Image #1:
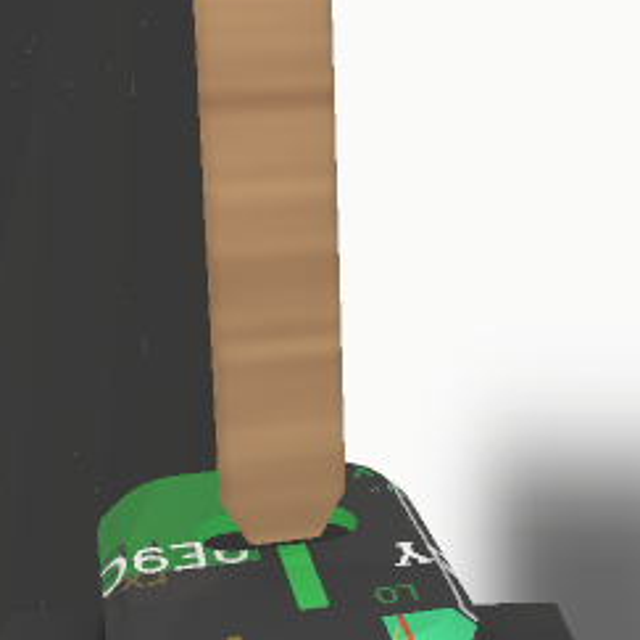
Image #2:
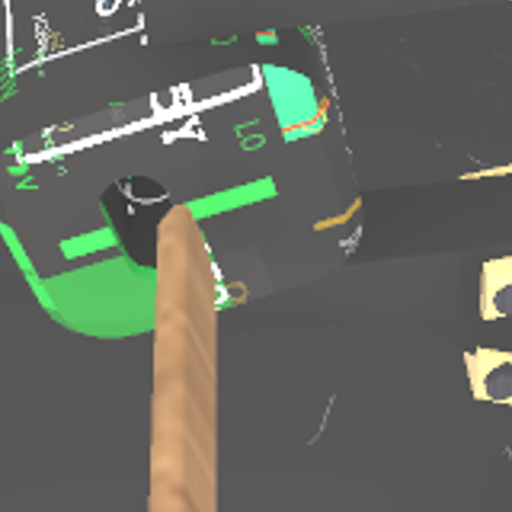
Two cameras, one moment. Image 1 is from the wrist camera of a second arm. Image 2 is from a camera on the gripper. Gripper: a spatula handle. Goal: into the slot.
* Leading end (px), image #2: (188, 227)
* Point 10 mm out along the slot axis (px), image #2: (154, 299)
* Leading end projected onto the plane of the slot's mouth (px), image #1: (285, 550)
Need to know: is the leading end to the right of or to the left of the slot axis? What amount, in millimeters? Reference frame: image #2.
Right, 4 mm
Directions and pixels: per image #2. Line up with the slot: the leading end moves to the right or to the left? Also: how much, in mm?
Left, 4 mm
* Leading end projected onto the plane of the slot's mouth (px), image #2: (186, 218)
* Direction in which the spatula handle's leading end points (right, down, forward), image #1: [0.03, 0.97, 0.23]
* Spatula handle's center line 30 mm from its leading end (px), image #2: (184, 461)
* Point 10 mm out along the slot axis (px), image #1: (274, 425)
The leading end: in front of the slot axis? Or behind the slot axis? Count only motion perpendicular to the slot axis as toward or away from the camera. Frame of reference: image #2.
In front
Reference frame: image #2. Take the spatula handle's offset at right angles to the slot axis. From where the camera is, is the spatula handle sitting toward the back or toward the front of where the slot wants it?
front
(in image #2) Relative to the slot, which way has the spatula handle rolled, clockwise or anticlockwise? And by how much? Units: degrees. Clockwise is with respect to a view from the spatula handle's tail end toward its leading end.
Anticlockwise, 1 deg
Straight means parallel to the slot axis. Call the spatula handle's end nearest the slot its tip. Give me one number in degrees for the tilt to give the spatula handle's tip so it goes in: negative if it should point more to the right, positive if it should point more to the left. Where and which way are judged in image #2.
+6°
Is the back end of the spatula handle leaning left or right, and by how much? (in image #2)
Left, 6°
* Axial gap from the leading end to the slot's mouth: 1 mm
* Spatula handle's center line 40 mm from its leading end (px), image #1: (265, 62)
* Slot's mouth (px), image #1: (277, 527)
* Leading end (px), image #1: (284, 536)
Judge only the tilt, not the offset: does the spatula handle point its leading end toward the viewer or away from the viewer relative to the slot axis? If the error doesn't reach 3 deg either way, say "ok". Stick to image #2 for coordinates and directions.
ok
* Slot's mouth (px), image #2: (146, 230)
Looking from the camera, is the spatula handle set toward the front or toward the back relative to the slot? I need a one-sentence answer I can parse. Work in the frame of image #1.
It is set toward the front.
